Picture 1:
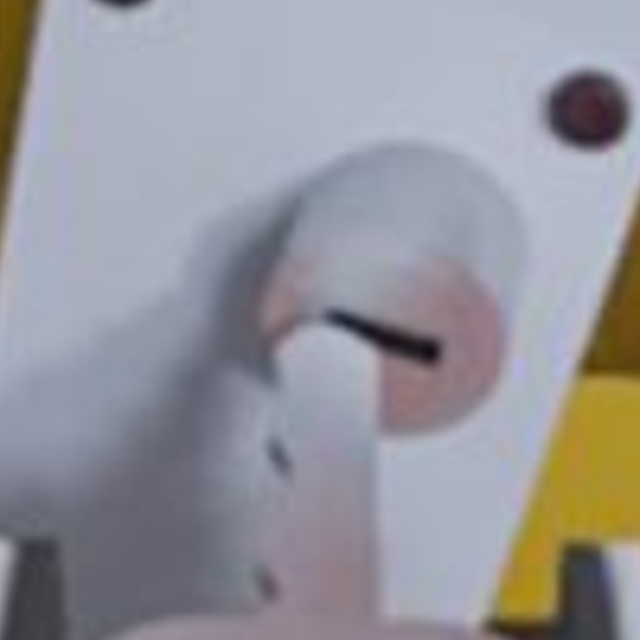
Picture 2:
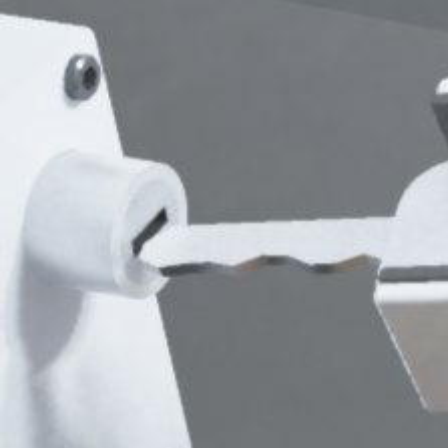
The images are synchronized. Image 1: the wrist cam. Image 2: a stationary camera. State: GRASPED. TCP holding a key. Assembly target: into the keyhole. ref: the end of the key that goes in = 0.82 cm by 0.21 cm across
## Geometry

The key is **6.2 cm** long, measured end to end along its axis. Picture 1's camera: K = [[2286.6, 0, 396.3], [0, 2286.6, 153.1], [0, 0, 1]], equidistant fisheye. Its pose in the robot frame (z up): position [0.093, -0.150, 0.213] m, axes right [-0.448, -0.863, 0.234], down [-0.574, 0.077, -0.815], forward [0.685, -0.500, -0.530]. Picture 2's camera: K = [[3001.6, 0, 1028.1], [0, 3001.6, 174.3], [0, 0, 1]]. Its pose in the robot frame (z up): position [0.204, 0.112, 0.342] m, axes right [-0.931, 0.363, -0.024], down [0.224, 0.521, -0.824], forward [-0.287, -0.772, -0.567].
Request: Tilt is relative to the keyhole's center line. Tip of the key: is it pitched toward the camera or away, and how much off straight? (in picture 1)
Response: Away, 6°
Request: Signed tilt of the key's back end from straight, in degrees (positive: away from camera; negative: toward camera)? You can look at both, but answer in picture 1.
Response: -6°
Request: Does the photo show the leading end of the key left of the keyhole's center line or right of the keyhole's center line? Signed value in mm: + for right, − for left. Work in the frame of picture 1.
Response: -4
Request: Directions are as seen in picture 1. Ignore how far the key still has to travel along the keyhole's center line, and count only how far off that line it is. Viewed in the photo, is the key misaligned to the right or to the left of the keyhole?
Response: Left
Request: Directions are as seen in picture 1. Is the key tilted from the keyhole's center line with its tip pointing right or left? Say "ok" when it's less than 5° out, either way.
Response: Left
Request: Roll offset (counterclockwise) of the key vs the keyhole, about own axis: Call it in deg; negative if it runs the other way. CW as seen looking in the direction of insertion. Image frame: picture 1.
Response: +13
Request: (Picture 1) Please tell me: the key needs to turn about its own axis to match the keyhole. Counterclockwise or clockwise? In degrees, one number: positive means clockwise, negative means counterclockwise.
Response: +13
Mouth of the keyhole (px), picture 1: (383, 338)
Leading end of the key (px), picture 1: (318, 339)
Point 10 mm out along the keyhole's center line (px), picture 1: (357, 419)
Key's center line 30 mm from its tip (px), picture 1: (312, 596)
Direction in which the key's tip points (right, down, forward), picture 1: [-0.02, -0.46, 0.89]
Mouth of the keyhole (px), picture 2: (149, 231)
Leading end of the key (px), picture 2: (145, 255)
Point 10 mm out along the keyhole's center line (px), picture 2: (217, 242)
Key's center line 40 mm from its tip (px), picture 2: (436, 244)
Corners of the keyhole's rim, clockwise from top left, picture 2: (164, 204), (168, 221), (134, 258), (130, 242)
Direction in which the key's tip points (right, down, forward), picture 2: [-0.99, 0.04, 0.17]
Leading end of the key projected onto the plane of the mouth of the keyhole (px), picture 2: (132, 253)
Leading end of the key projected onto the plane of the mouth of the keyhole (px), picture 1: (323, 325)
